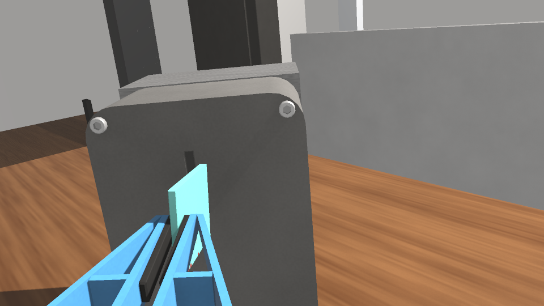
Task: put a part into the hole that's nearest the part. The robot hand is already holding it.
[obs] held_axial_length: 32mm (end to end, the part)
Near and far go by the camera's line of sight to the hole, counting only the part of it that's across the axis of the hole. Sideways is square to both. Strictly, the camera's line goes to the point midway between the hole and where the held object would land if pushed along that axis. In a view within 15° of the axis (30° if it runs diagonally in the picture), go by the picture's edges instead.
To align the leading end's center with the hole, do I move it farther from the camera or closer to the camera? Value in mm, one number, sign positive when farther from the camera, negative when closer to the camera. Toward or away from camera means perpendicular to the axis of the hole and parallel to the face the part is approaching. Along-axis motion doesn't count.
0
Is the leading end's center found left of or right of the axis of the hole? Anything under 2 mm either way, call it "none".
right
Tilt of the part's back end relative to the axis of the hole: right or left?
left
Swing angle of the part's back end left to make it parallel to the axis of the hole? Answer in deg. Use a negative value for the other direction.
-6.8
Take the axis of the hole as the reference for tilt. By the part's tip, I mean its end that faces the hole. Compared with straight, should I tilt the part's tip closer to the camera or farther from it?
Closer to the camera.
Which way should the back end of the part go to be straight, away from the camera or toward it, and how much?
Away from the camera, 4.7 degrees.
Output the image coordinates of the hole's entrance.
(194,187)
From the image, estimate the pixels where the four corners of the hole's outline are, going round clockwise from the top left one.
(184,152), (192,151), (203,220), (195,220)
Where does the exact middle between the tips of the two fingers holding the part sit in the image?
(180,222)
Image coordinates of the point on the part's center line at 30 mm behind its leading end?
(177,233)
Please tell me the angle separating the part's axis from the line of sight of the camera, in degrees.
21.7 degrees
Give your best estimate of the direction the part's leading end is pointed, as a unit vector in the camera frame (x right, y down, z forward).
[0.09, -0.18, 0.98]
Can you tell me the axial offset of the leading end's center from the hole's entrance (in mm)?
4 mm
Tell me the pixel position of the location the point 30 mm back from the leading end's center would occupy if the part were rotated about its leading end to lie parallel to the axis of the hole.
(186,247)
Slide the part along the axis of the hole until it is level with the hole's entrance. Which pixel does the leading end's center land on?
(207,194)
